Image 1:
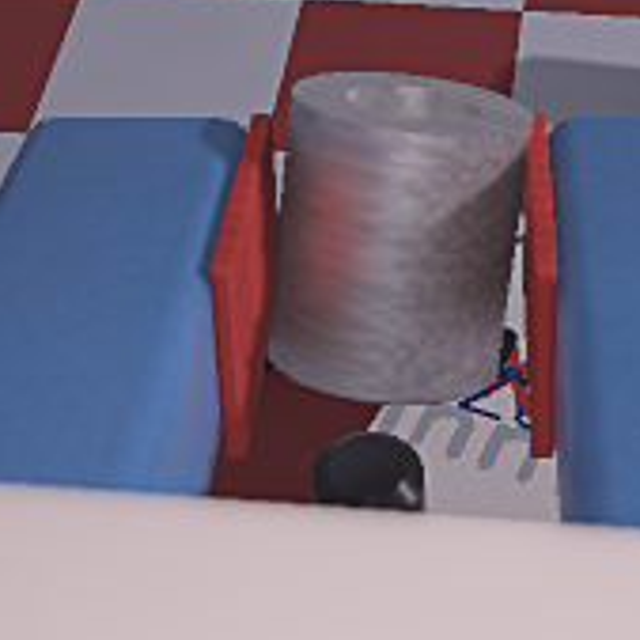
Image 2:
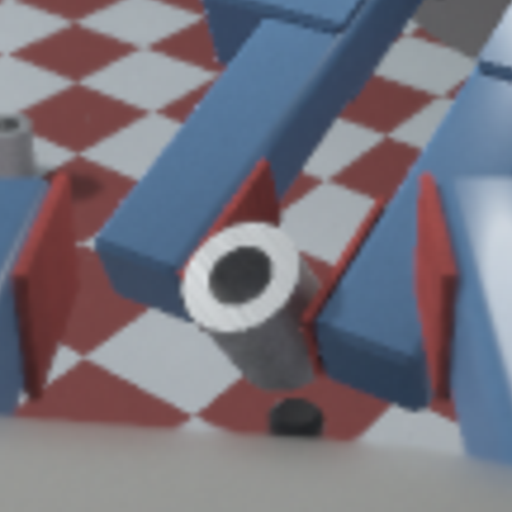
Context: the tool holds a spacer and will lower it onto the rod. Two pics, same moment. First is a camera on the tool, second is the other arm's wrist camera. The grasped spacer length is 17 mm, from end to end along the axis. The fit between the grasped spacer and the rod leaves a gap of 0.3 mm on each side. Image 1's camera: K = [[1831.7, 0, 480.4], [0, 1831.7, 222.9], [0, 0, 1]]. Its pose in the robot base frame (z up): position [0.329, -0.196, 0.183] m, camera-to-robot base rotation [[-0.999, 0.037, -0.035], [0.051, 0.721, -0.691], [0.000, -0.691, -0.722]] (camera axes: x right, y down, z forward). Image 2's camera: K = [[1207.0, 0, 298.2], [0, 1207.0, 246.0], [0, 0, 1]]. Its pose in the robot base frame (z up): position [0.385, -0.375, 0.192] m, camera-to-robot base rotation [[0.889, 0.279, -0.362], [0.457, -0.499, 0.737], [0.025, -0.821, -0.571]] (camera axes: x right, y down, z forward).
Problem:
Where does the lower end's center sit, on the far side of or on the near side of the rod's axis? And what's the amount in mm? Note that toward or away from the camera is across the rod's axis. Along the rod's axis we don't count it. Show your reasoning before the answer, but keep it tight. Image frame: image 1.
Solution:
Image 1: lower end at x=381, y=360, rod at x=367, y=466
Image 2: lower end at x=288, y=341, rod at x=295, y=411
Let g be the gap along the axis, d the offset away from image 1's camera, and s the offset to the right in image 1
s ≈ 1.4 mm
In image 1 it looks 6.4 mm out along the axis: 0.59 g + 0.81 d - 0.01 s = 6.4
In image 2 it looks 8.8 mm out along the axis: 0.74 g - 0.62 d + 0.27 s = 8.8
Solving: g = 11.2 mm, d = -0.2 mm
=> near side, 0.2 mm

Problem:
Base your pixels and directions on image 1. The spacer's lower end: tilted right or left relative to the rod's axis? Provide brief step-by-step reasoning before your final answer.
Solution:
Lower end at x=381, y=360
10 mm back along its center line: x=400, y=207
If it were straight, that would be at x=374, y=250
The difference has a component of 29.5 px right
At about 16.85 px/mm, that's 29.5 / 16.85 = 1.8 mm
Its top leans asin(1.8 / 10) = 10° that way, so its lower end points left
=> left

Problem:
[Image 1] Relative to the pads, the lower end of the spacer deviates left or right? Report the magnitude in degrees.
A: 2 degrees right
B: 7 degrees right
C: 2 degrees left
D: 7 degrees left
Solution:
D

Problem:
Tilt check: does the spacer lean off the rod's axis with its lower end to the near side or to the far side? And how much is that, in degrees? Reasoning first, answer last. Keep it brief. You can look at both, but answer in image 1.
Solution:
If it were straight, the spacer would be seen about 40° from end-on
It's seen about 68° from end-on
Its top leans 68 - 40 = 28° to the far side, so its lower end points to the near side
=> near side, 28 degrees
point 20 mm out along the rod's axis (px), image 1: x=352, y=263
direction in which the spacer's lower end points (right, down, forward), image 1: [-0.13, 0.95, 0.29]
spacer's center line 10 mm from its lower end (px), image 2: x=260, y=303
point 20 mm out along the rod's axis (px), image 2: x=299, y=289
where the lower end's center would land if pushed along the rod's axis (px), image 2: x=287, y=406
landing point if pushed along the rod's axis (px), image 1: x=388, y=467
